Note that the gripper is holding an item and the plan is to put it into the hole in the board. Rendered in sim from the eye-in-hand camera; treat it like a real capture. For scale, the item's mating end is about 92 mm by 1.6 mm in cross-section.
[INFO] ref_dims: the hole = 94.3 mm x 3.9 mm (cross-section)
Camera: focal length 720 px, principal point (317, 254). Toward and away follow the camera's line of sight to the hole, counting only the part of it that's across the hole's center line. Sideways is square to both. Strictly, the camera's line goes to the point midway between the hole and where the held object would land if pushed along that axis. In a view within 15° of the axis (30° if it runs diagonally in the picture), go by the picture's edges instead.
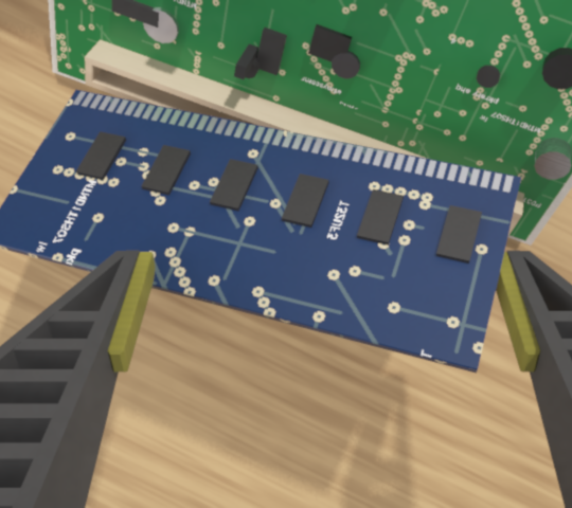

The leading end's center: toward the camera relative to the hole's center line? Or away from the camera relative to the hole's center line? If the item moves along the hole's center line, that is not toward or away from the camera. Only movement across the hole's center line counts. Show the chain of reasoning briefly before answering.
Leading end at (282, 132), hole at (299, 148)
Gap along the axis ≈ 8.8 mm
Pushed straight in, it lands at (295, 106)
Its miss has a component of 35.8 px toward the camera
Scale that way ≈ 3.72 px/mm
Offset = 35.8 / 3.72 = 9.6 mm
Answer: Toward

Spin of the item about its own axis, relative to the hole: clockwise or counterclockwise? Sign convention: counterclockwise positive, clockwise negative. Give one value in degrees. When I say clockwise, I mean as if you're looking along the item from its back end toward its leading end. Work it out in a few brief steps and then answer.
Across its leading end, its midline runs from (87, 93) to (508, 176)
Matched to the hole, that would run from (73, 54) to (492, 209)
So it's rolled about 15° counterclockwise
Answer: 15

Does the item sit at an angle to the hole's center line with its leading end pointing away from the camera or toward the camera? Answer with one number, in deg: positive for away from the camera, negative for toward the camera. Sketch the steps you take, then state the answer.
Leading end at (282, 132)
30 mm back along its center line: (226, 259)
If it were straight, that would be at (231, 237)
The difference has a component of 26.3 px away from the camera
At about 3.68 px/mm, that's 26.3 / 3.68 = 7.1 mm
Its back end leans asin(7.1 / 30) = 14° that way, so its leading end points toward the camera
Answer: -14

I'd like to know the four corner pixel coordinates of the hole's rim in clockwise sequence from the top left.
(93, 66), (510, 217), (502, 229), (93, 81)

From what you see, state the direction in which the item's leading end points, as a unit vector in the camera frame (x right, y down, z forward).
[0.31, -0.83, 0.47]

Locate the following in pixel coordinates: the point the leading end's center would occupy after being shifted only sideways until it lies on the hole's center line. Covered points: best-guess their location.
(288, 174)
